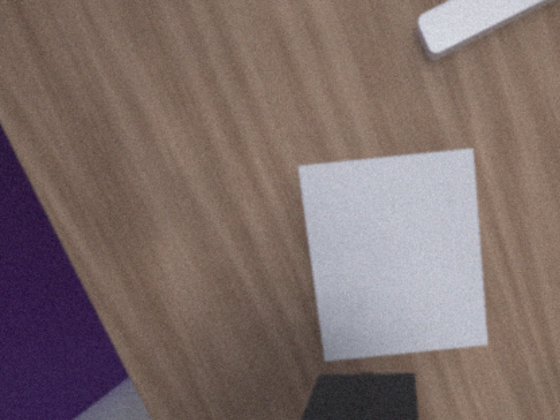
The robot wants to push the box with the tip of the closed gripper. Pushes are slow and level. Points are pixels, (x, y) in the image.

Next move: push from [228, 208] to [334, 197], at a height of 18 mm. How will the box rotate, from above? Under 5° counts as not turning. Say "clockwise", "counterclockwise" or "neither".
clockwise
